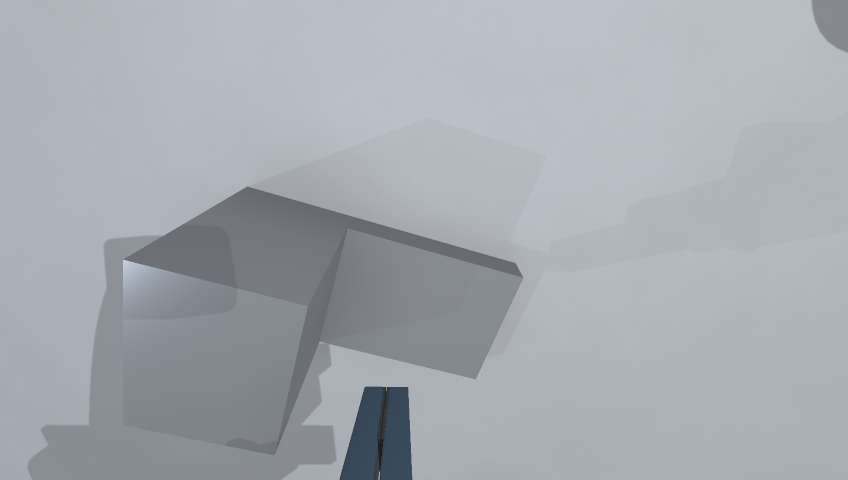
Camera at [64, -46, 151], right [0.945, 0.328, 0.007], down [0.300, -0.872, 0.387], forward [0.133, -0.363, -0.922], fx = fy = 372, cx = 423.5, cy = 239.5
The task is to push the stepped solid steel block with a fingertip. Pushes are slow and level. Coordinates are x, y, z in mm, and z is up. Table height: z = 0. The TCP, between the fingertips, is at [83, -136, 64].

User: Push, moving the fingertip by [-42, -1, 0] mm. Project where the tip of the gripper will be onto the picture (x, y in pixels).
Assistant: [250, 372]

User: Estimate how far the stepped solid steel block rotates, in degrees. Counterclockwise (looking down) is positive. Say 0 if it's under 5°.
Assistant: 0
